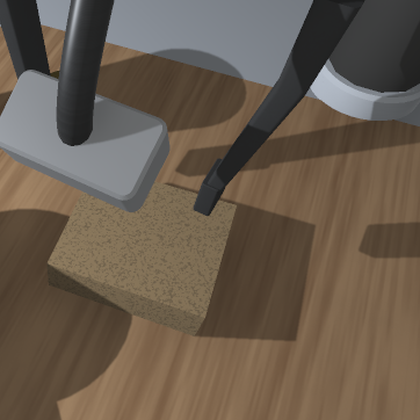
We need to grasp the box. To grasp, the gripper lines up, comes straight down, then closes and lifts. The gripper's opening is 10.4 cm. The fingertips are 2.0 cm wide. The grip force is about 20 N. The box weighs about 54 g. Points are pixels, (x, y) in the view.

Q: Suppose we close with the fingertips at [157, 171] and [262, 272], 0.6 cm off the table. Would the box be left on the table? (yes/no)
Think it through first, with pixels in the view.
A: Way in: clear.
The fingers overlap it by 2.1 cm from their tips.
They only catch its edge, so the first finger pushes it aside.
Answer: yes
